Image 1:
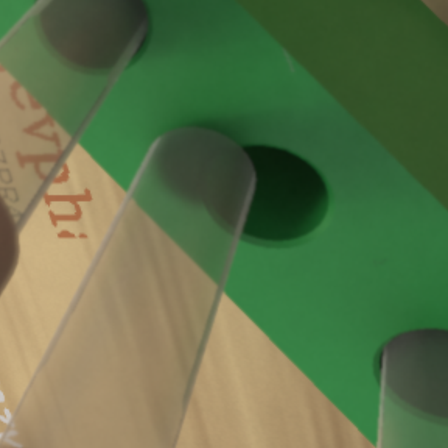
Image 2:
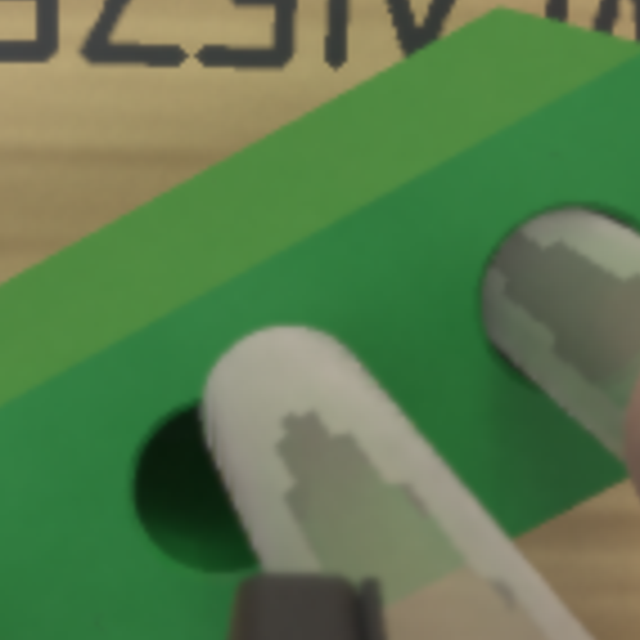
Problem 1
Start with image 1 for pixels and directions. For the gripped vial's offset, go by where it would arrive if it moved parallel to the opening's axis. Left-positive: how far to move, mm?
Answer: -7.4 mm
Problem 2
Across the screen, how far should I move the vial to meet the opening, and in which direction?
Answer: 7.4 mm to the right
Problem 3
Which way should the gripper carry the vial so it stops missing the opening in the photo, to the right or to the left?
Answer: It should carry it to the right.
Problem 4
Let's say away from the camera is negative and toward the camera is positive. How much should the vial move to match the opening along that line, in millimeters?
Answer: -1.0 mm
